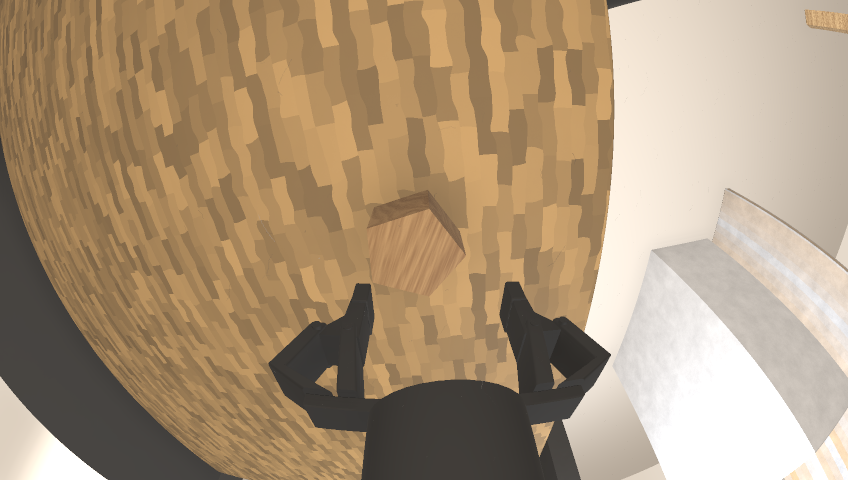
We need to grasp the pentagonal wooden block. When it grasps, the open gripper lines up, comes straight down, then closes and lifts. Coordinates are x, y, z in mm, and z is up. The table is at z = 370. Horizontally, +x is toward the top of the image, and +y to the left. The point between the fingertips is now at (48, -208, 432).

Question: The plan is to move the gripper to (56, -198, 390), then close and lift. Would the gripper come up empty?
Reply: No
